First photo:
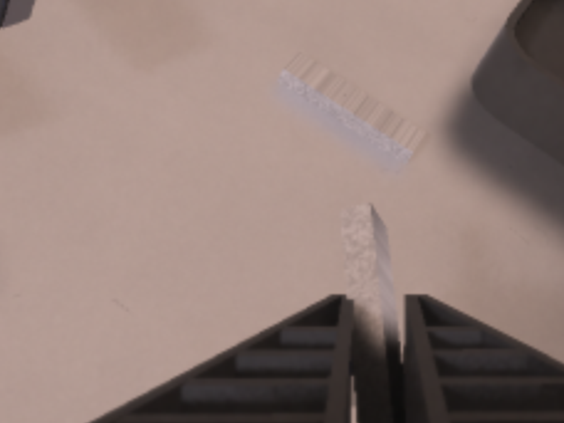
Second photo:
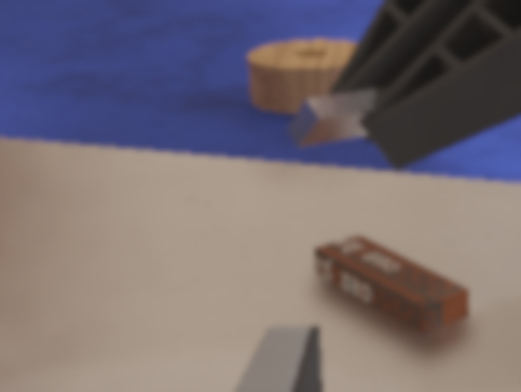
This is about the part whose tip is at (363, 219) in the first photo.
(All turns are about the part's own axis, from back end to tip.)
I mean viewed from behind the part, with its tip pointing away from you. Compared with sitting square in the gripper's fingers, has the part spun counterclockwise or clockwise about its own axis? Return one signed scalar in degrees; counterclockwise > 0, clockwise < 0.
18
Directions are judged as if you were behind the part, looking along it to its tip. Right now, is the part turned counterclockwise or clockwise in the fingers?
Counterclockwise
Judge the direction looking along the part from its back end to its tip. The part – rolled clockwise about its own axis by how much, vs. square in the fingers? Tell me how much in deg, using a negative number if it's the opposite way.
-18
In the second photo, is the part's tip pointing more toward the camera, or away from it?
Toward
